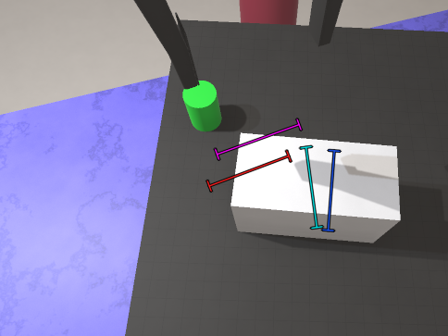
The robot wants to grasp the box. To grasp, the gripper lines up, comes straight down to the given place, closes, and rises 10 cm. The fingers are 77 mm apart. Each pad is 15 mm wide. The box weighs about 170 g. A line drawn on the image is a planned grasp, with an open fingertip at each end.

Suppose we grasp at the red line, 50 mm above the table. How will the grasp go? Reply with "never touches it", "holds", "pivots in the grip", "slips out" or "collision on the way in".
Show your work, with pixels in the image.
Open fingertips: (209, 185) and (288, 156)
Way in: a finger hits the box at (287, 137).
Answer: collision on the way in
